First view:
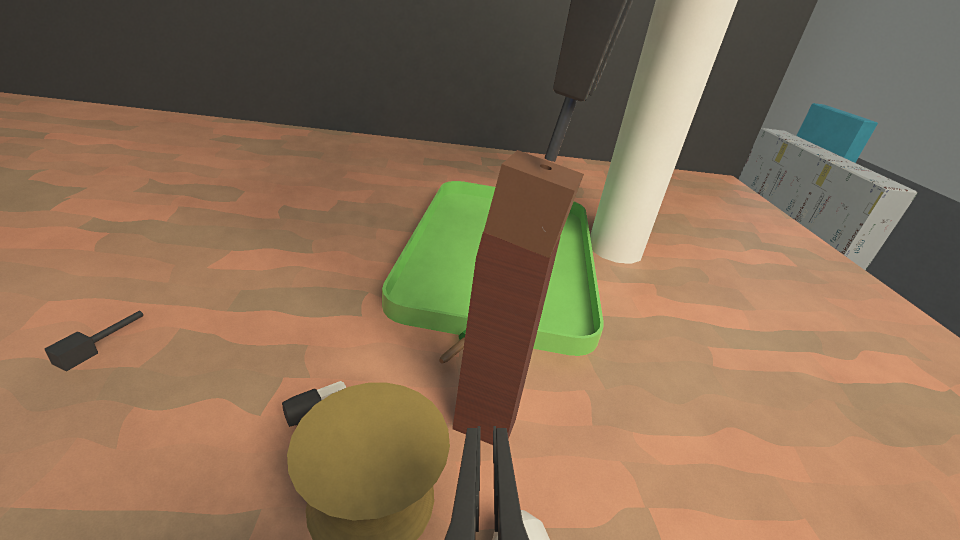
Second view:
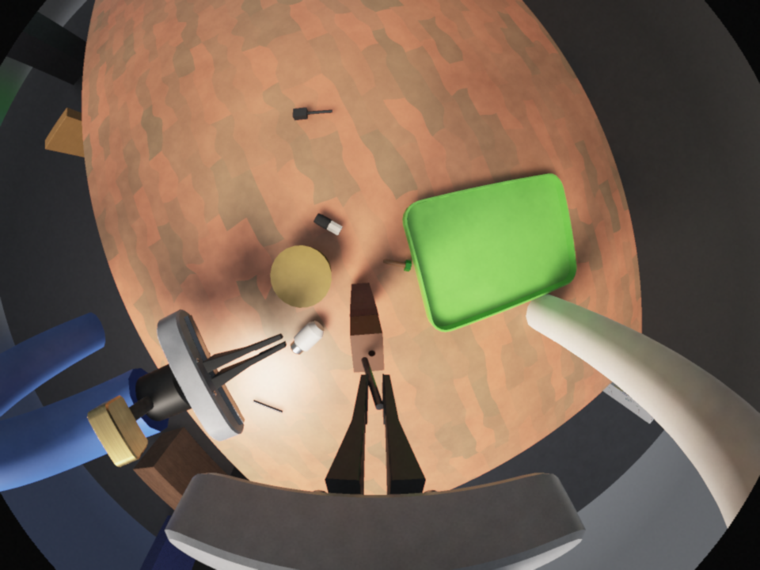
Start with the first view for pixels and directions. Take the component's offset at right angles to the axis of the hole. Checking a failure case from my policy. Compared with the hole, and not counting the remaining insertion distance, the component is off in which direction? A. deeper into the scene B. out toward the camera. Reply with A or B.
B
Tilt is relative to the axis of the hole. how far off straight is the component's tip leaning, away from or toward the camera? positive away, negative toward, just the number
-7°
